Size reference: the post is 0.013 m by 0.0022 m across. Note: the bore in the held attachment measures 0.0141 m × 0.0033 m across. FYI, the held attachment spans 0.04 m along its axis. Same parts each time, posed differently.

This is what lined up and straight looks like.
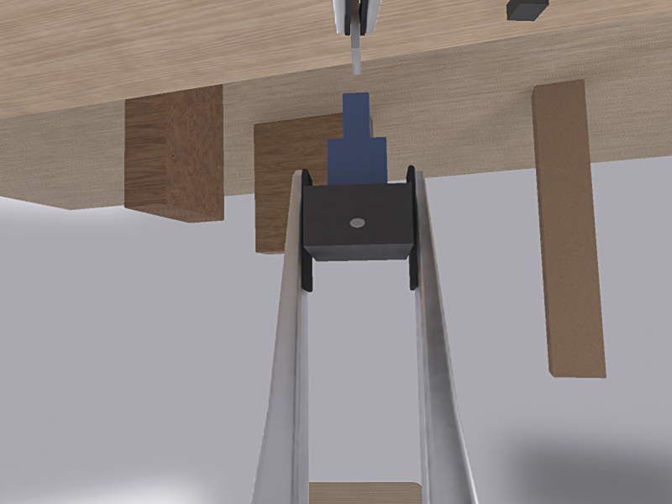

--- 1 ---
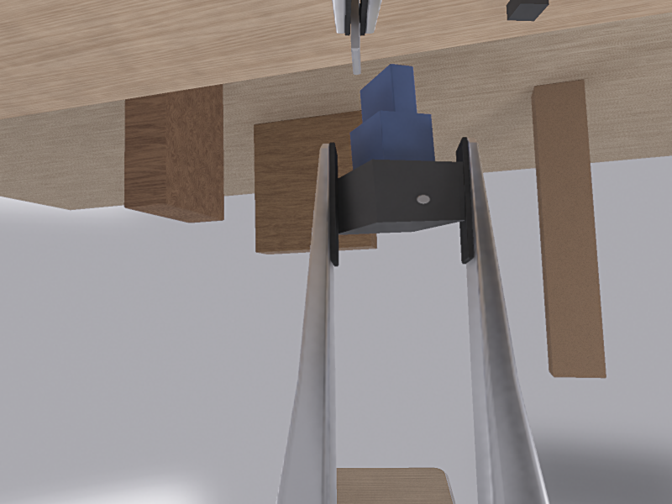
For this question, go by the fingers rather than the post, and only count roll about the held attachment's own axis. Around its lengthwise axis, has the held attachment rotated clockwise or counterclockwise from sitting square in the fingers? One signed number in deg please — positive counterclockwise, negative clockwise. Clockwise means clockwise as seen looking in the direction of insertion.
-27
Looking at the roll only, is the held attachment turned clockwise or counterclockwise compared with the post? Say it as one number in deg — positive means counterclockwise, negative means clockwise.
-27
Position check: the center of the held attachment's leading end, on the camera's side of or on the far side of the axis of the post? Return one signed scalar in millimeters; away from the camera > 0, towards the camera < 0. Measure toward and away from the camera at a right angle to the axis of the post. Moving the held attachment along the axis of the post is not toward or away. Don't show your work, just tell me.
-2.7
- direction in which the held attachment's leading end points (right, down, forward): [-0.08, -1.00, 0.05]

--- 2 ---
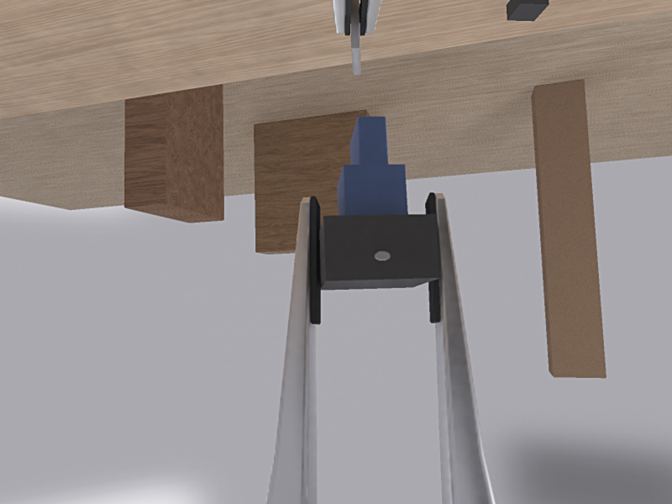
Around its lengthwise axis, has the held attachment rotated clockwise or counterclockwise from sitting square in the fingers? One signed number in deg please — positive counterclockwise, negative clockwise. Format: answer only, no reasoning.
-9
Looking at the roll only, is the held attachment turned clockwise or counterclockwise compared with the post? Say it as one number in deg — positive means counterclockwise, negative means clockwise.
-9
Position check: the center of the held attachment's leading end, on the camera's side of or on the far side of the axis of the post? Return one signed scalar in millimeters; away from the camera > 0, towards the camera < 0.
-4.6
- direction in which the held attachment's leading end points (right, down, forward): [-0.04, -0.99, 0.15]

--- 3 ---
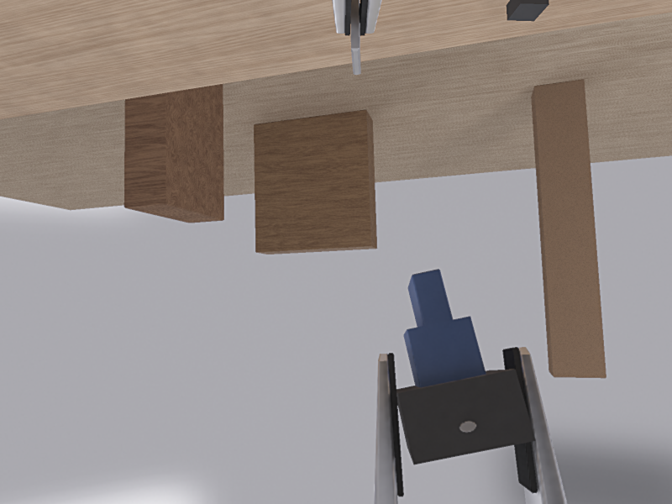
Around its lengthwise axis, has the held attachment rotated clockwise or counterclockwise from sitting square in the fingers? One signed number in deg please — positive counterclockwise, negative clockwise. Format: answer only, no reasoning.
0
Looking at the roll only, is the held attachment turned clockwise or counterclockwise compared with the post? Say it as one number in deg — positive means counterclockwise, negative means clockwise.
0
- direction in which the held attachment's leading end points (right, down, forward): [-0.20, -0.95, 0.25]

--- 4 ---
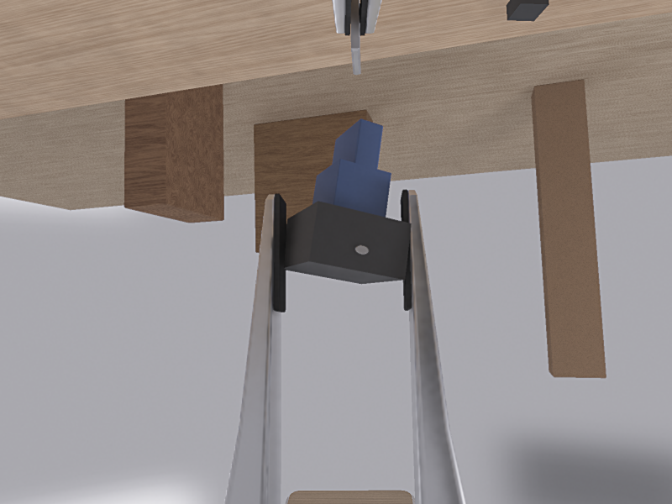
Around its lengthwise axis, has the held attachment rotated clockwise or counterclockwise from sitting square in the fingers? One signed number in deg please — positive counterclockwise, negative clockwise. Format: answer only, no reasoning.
-27
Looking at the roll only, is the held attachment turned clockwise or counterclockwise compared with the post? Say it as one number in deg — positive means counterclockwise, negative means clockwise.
-27
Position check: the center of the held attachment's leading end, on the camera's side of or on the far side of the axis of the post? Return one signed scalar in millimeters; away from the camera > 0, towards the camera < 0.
+4.6
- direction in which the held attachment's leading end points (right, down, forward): [0.14, -0.98, 0.16]

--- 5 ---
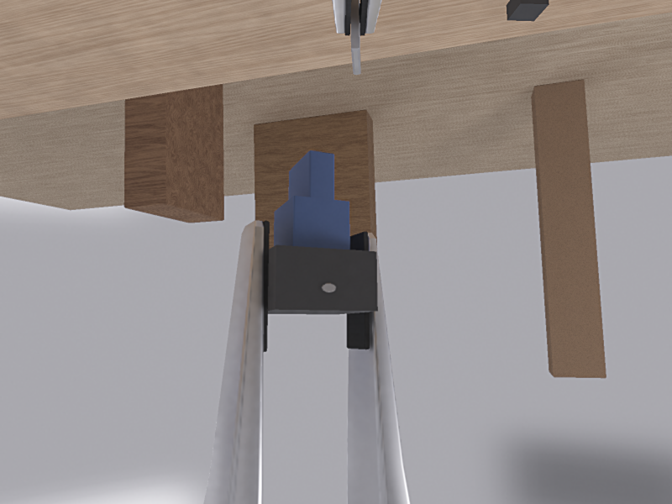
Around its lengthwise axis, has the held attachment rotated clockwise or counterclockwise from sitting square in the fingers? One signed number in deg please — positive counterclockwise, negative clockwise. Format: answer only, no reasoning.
+6
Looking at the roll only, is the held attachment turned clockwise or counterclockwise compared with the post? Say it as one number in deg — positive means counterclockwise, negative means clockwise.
-27
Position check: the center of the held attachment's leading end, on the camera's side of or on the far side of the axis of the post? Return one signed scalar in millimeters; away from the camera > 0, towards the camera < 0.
+1.4
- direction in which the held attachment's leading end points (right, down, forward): [0.00, -0.99, 0.16]

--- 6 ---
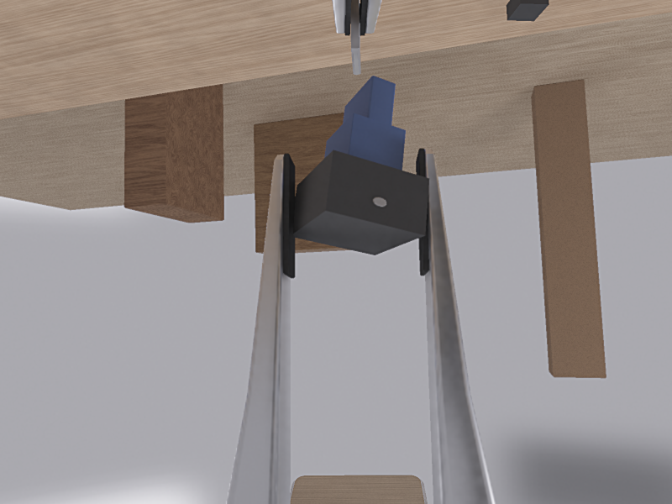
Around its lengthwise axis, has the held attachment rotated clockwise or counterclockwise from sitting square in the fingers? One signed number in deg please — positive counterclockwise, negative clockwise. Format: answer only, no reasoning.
-28
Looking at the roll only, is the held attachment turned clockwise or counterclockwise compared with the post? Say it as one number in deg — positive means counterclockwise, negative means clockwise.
-27
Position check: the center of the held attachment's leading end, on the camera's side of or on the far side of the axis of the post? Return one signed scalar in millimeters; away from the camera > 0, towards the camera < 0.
-0.2
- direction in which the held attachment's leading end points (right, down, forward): [0.11, -0.96, 0.25]

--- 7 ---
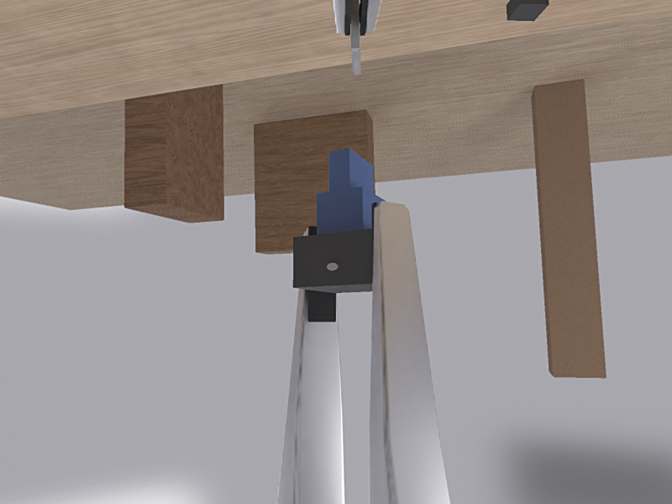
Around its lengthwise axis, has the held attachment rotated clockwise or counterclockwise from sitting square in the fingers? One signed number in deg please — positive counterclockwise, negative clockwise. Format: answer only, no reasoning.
-30
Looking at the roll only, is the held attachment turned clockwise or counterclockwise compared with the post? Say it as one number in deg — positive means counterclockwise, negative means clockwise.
+23
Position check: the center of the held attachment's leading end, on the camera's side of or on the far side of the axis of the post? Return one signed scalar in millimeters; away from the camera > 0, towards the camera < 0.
+19.1
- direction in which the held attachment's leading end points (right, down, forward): [-0.01, -0.99, 0.15]
